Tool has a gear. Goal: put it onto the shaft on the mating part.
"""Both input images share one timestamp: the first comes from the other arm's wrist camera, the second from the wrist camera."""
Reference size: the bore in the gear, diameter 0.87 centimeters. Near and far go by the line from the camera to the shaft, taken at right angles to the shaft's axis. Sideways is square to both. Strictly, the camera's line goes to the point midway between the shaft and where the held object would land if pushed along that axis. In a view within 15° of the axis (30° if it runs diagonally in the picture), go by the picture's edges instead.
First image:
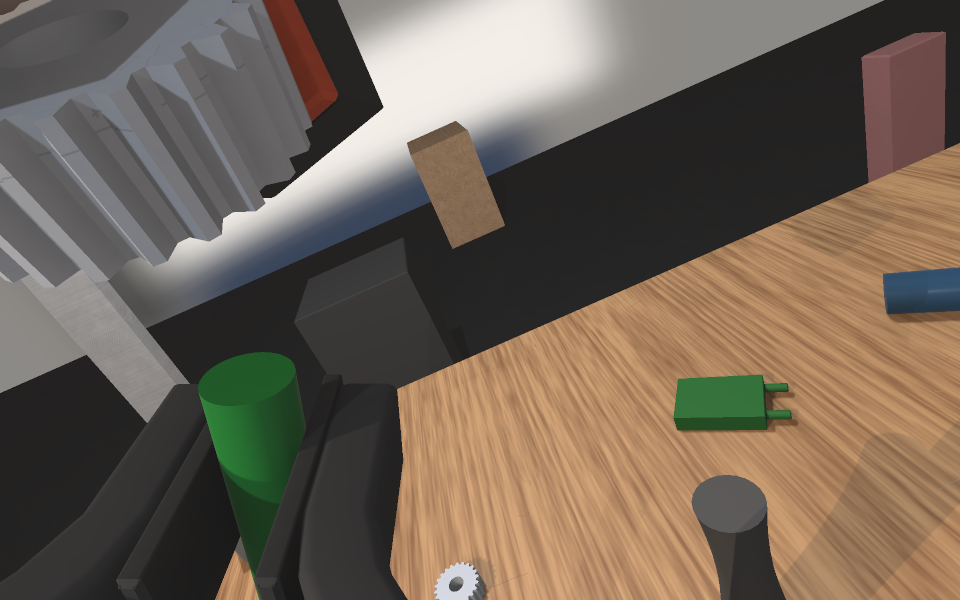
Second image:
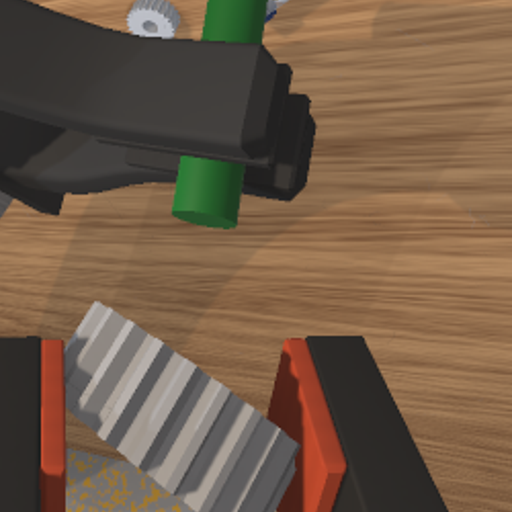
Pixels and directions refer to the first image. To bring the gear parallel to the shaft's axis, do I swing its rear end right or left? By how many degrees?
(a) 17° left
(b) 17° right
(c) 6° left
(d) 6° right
b
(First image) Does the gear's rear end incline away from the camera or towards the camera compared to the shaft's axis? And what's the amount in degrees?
Towards, 14°
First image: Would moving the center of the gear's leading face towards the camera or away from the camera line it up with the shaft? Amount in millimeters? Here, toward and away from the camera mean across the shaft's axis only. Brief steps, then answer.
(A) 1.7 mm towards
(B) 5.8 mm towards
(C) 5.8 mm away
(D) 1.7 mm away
The first image: leading end at [153, 168], shaft at [247, 377]
The second image: leading end at [194, 373], shaft at [203, 219]
Let g be the gap along the axis, d the offset away from the first image's camera, and s the offset to the right in the first image
s ≈ -3.1 mm
In the first image it looks 18.2 mm out along the axis: 0.84 g + 0.54 d + 0.02 s = 18.2
In the second image it looks 16.4 mm out along the axis: 0.98 g - 0.15 d + 0.13 s = 16.4
Solving: g = 18.0 mm, d = 5.8 mm
=> B
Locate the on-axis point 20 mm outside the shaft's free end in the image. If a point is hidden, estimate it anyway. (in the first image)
[195, 153]
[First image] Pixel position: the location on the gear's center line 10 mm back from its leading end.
[66, 42]
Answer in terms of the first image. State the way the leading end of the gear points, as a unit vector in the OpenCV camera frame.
[0.14, 0.66, 0.74]
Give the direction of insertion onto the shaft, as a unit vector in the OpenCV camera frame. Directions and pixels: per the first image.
[-0.01, 0.88, 0.47]
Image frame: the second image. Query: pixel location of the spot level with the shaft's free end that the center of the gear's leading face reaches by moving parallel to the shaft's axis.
[218, 211]
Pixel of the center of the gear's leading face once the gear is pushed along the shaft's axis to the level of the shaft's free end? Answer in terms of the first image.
[204, 354]
